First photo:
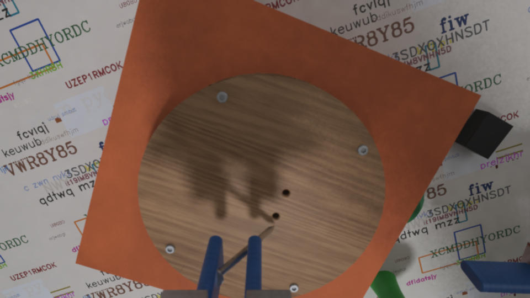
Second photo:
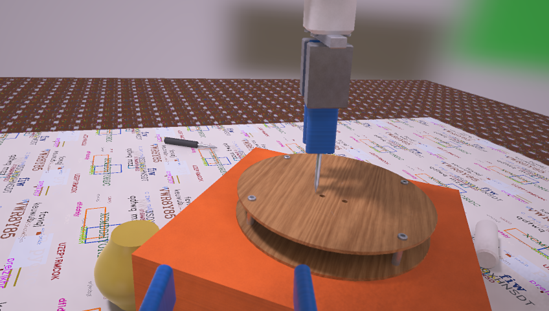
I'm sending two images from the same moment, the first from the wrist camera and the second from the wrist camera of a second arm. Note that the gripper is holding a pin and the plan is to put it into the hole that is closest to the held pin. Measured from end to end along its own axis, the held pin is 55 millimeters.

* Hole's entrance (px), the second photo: (322, 195)
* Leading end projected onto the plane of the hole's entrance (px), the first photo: (274, 224)
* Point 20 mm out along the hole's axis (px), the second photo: (326, 170)
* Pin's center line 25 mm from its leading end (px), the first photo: (251, 245)
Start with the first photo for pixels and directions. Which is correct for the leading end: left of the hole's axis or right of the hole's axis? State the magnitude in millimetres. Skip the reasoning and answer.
Left, 1 mm
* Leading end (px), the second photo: (315, 192)
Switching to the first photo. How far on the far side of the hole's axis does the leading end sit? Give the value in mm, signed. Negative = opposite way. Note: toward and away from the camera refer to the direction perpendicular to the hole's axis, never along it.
5
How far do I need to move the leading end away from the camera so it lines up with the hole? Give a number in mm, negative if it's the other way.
-5
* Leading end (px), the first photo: (274, 225)
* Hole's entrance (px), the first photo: (275, 216)
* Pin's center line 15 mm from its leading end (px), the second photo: (317, 171)
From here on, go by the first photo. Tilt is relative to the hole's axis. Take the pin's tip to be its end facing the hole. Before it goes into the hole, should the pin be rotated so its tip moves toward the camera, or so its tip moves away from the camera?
It should be rotated so its tip moves toward the camera.
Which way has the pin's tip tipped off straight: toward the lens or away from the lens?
Away from the lens, by 7°.
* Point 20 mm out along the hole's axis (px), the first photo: (277, 235)
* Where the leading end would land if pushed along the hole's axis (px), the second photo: (315, 194)
